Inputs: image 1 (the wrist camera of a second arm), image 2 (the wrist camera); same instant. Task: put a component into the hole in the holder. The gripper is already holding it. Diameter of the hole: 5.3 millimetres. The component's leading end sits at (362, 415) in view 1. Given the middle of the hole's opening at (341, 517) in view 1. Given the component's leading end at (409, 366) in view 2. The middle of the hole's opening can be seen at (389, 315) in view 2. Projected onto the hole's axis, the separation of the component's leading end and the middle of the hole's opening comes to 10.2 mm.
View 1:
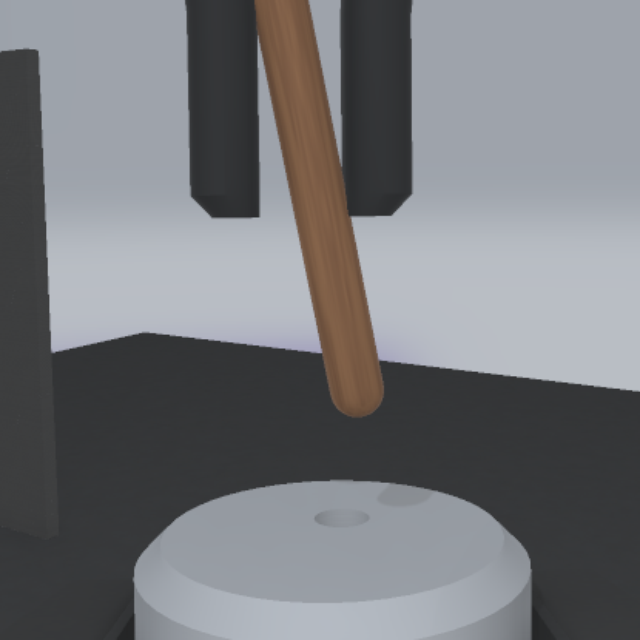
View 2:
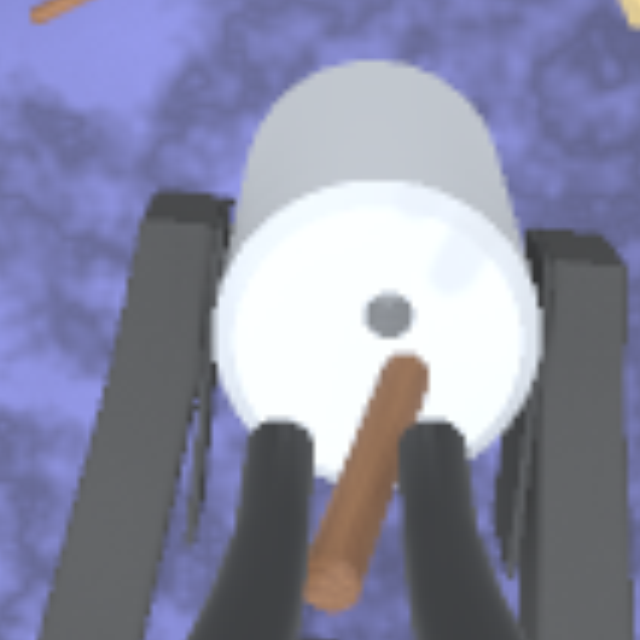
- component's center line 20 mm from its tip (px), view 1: (320, 205)
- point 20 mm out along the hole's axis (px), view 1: (339, 309)
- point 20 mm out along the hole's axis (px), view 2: (393, 393)
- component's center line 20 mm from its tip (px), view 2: (374, 461)
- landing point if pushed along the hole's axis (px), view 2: (406, 328)
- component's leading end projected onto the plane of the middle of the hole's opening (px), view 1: (363, 522)
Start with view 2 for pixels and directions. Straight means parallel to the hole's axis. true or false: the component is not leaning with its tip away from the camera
true
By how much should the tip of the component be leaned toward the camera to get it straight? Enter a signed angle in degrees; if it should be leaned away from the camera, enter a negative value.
-1.7°
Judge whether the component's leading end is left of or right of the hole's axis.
right
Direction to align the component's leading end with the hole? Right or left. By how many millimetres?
1.8 mm left
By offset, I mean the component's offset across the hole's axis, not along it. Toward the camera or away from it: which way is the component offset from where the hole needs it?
Away
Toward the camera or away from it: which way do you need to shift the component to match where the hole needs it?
Toward
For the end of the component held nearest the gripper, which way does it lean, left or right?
left
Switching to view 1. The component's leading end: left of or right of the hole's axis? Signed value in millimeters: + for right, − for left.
+2.0
